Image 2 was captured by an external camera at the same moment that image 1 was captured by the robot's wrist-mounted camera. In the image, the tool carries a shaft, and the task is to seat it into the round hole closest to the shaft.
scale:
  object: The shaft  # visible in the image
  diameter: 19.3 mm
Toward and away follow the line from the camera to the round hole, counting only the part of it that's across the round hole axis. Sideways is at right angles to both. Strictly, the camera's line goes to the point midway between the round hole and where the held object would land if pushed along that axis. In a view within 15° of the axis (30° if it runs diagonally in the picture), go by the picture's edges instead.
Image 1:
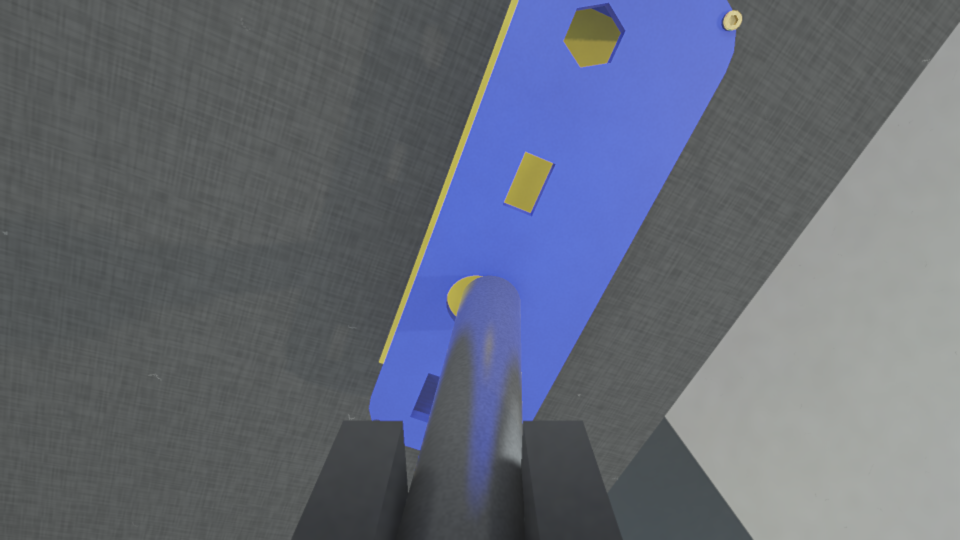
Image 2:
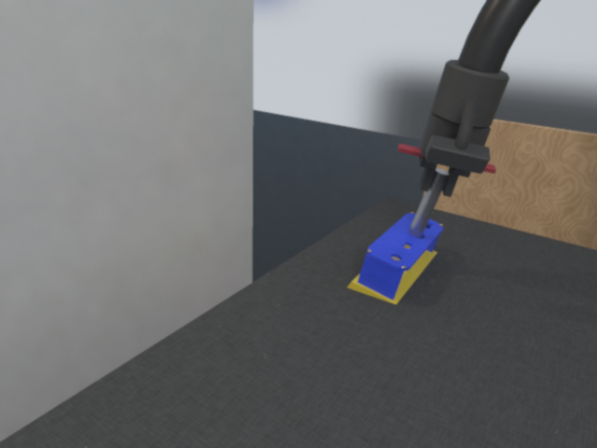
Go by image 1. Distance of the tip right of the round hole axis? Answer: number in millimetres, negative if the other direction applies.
4.6

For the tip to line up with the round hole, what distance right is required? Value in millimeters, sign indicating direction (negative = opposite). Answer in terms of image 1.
-4.6

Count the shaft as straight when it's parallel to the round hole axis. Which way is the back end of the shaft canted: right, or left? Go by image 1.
It's canted left.

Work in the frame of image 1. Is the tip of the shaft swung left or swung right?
It's swung right.

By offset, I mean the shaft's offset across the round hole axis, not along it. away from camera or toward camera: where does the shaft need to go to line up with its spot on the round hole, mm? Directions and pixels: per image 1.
away from camera, 0.7 mm

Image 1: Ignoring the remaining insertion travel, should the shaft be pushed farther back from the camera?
Yes.

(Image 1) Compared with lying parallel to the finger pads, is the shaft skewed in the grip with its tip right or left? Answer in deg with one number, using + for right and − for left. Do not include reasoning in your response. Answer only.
4.6

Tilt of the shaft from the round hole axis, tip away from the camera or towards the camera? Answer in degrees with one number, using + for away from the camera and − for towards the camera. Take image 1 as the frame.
-0.9
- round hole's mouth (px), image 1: (476, 303)
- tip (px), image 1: (490, 303)
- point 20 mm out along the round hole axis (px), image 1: (474, 334)
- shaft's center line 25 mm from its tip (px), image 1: (485, 344)
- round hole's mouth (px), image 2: (418, 234)
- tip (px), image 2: (415, 233)
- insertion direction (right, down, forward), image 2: [-0.19, 0.85, 0.48]
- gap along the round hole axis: 0.8 mm
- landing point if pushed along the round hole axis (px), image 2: (414, 234)
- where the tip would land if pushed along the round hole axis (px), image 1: (490, 302)

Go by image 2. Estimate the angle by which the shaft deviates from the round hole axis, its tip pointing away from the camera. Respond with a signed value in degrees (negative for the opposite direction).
-1.5
